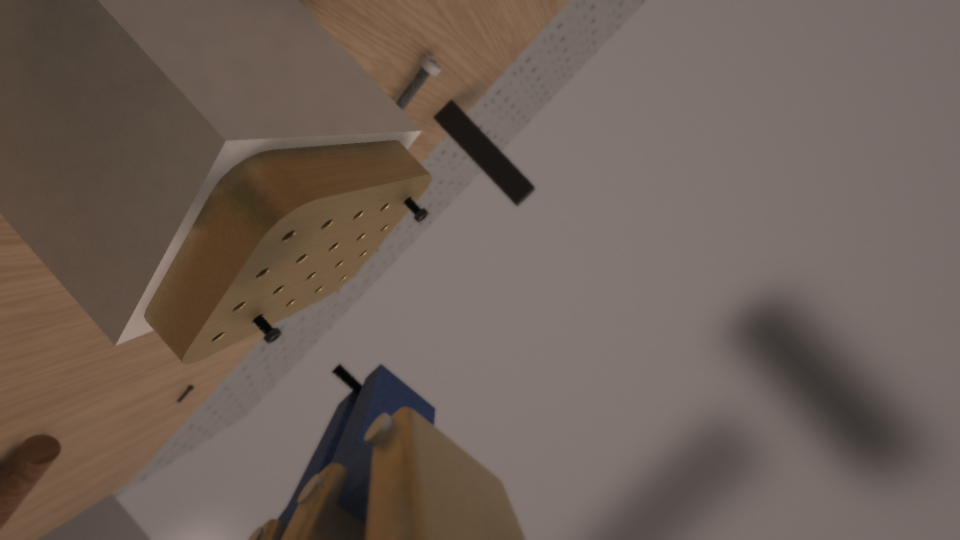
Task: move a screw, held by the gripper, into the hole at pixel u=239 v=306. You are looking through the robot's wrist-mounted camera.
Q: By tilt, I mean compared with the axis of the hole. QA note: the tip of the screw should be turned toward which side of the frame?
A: Right
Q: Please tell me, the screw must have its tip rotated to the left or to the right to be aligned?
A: To the right.
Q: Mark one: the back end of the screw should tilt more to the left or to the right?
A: left
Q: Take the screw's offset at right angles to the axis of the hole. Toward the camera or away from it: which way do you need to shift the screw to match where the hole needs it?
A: Away
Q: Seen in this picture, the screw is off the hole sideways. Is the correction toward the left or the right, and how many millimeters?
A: Toward the left, 6.8 mm
